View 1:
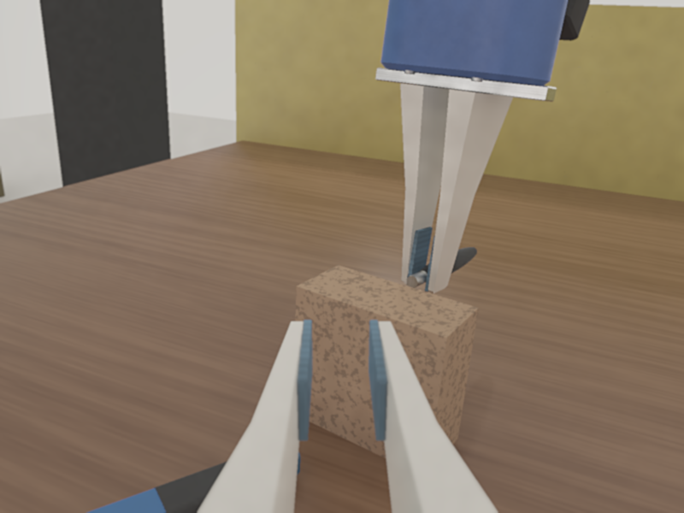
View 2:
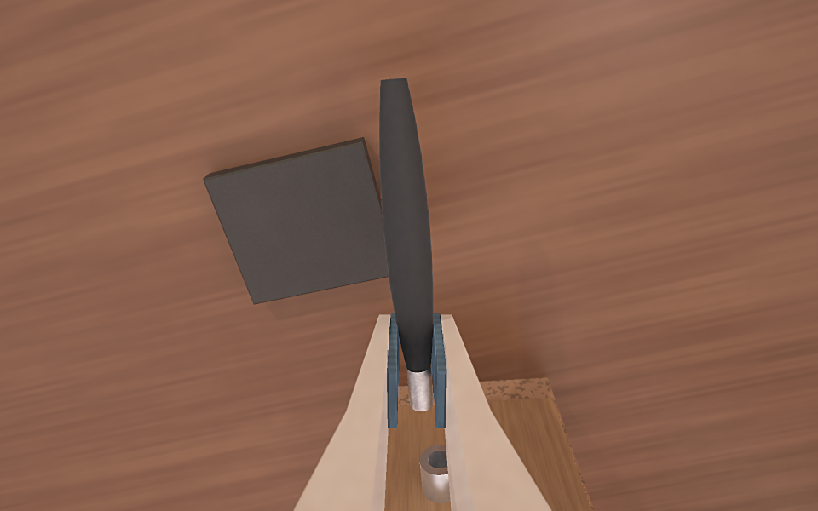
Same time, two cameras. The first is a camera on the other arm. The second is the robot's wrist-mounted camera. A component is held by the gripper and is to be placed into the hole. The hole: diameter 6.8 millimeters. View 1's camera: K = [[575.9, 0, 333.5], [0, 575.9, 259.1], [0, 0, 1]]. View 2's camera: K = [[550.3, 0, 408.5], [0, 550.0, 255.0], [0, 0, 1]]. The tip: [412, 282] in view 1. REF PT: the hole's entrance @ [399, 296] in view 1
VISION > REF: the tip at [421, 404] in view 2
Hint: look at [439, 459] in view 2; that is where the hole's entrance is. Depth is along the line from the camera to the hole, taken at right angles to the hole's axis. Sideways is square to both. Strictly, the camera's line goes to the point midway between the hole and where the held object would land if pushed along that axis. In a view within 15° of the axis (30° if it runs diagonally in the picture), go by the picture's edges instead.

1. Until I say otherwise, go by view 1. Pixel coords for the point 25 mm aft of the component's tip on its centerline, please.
[432, 271]

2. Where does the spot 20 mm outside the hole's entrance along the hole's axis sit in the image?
[419, 283]

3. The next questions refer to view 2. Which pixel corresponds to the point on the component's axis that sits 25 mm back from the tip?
[414, 321]

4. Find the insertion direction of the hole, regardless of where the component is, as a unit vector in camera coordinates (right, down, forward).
[0.08, 0.91, 0.42]

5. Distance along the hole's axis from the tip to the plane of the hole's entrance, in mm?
20 mm

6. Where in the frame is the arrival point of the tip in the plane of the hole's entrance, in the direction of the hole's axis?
[426, 458]

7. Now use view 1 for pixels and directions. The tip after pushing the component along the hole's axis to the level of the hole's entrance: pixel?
[392, 294]

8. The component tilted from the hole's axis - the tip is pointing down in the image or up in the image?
up

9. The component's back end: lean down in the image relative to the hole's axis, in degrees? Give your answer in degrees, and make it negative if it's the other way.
+4

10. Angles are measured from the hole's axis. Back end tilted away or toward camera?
away

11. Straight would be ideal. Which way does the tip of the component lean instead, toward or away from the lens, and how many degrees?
Toward the lens, 4°

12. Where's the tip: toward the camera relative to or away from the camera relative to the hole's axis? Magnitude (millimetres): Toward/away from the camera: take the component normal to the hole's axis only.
away, 3 mm

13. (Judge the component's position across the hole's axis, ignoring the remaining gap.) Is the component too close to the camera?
No.

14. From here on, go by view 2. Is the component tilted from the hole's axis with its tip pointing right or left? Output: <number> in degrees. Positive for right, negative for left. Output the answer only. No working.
0

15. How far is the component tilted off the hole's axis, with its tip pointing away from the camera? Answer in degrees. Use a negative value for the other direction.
-5
